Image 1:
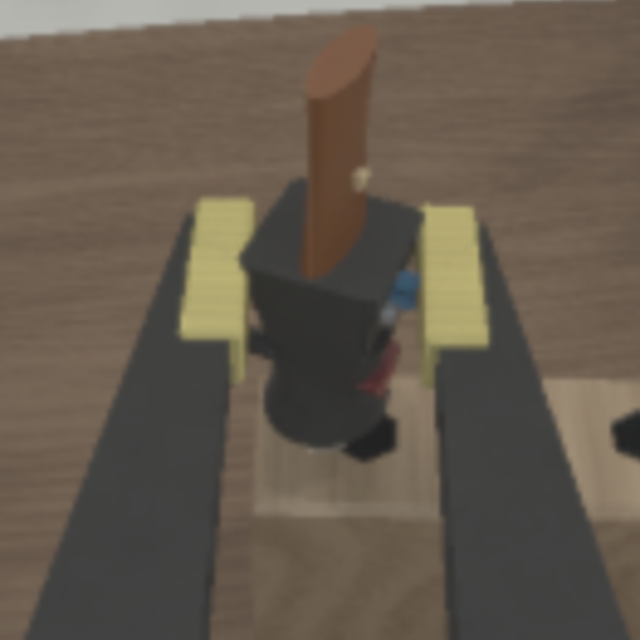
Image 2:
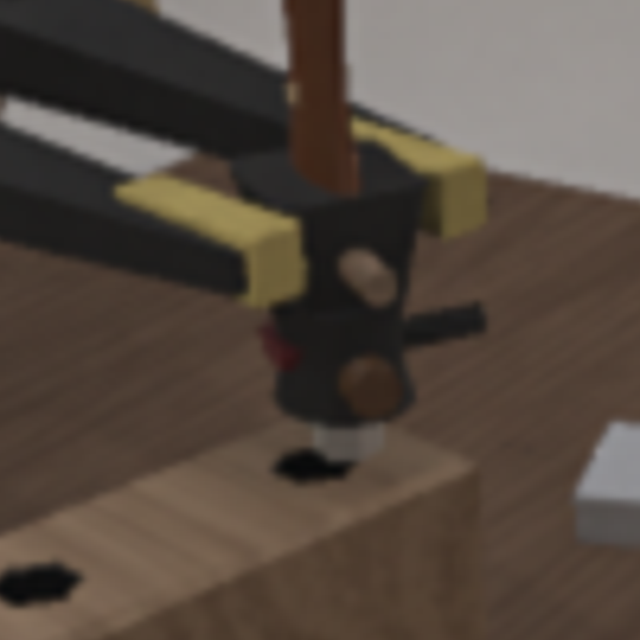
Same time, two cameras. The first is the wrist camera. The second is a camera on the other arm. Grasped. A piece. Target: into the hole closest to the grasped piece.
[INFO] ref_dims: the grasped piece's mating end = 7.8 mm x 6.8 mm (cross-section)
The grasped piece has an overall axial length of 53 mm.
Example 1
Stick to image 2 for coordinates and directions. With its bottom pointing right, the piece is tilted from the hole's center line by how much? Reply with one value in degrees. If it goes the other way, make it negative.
0
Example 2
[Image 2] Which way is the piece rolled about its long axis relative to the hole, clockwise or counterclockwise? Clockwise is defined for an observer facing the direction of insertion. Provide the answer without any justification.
clockwise
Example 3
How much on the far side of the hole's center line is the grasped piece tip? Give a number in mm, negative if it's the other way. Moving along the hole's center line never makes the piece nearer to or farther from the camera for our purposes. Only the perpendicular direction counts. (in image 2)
3
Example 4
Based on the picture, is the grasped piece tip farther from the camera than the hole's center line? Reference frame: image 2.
yes
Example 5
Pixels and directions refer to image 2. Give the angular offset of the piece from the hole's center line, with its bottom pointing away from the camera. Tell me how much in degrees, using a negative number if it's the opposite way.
0
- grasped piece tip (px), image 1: (324, 431)
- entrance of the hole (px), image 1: (364, 433)
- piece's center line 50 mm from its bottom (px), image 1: (341, 87)
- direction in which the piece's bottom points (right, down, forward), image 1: [-0.04, 0.79, 0.61]
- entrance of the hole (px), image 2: (314, 464)
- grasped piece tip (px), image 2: (348, 448)
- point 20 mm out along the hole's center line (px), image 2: (299, 289)
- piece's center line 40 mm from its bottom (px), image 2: (318, 83)
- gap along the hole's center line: 0 mm
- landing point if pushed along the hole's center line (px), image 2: (349, 450)
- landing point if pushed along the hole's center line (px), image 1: (324, 432)
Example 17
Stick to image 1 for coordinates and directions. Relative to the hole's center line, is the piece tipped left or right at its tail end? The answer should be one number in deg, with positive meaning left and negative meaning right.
0
